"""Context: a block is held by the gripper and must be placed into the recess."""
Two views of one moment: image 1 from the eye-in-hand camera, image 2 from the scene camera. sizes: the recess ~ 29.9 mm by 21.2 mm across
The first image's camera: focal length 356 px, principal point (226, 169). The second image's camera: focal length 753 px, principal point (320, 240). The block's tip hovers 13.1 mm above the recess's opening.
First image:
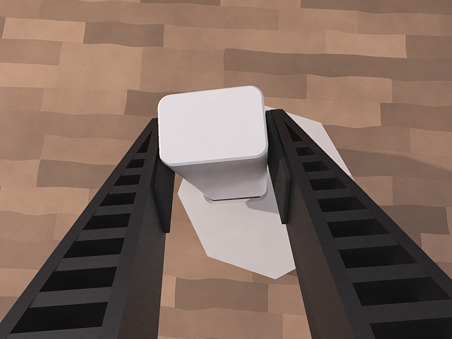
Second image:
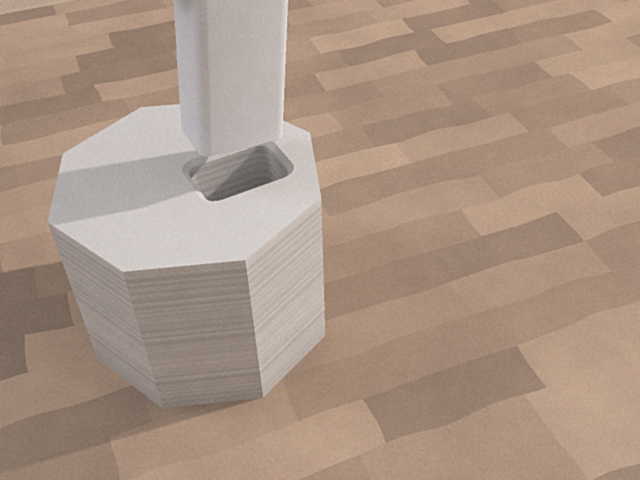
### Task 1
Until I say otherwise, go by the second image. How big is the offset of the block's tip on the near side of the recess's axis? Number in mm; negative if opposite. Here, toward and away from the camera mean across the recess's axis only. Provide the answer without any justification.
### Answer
-1.5

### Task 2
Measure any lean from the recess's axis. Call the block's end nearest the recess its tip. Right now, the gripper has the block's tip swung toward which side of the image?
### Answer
Left

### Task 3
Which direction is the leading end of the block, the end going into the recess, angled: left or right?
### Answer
left

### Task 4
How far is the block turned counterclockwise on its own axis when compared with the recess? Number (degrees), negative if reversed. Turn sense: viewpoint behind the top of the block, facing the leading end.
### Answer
0
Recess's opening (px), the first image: (234, 179)
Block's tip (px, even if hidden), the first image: (235, 177)
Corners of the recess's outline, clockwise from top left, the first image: (205, 161), (261, 157), (264, 196), (207, 201)
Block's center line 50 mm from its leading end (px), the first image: (224, 152)
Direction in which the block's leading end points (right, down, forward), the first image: [0.11, 0.20, 0.98]
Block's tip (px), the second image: (232, 133)
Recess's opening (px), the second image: (237, 167)
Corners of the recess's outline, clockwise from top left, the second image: (184, 165), (264, 138), (292, 170), (208, 200)
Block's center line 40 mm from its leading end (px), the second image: (230, 16)
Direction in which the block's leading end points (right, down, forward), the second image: [-0.07, 0.76, 0.65]
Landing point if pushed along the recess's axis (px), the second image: (236, 165)
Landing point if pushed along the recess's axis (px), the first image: (234, 182)
